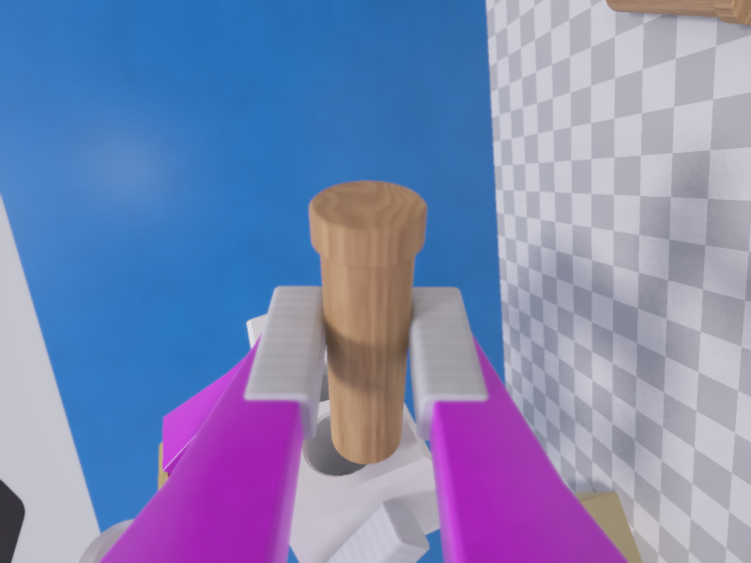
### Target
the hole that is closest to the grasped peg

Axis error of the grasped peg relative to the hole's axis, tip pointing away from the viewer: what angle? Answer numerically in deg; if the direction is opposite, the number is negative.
3
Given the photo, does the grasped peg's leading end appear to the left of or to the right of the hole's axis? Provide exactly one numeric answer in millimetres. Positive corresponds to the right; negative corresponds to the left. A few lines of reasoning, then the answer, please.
Tip at x=366, y=433, hole at x=343, y=438
Gap along the axis ≈ 3.4 mm
Pushed straight in, it lands at x=369, y=442
Its miss has a component of 24.0 px to the right
Scale that way ≈ 4.31 px/mm
Offset = 24.0 / 4.31 = 5.6 mm
Final answer: 5.6
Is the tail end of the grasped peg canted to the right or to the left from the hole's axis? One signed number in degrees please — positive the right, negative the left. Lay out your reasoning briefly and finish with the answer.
Tip at x=366, y=433
50 mm back along its center line: x=367, y=243
If it were straight, that would be at x=313, y=246
The difference has a component of 51.7 px to the right
At about 5.97 px/mm, that's 51.7 / 5.97 = 8.7 mm
Its tail end leans asin(8.7 / 50) = 10° that way, so its tip points to the left
Final answer: 10
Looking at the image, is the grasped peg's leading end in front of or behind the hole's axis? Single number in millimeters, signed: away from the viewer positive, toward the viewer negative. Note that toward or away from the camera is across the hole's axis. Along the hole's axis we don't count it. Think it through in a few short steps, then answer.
Tip at x=366, y=433, hole at x=343, y=438
Gap along the axis ≈ 3.4 mm
Pushed straight in, it lands at x=369, y=442
Its miss has a component of 12.1 px toward the viewer
Scale that way ≈ 3.51 px/mm
Offset = 12.1 / 3.51 = 3.4 mm
Final answer: -3.4
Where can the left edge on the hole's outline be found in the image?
x=306, y=451
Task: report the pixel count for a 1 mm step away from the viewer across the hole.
3.4
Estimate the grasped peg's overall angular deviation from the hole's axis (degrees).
10
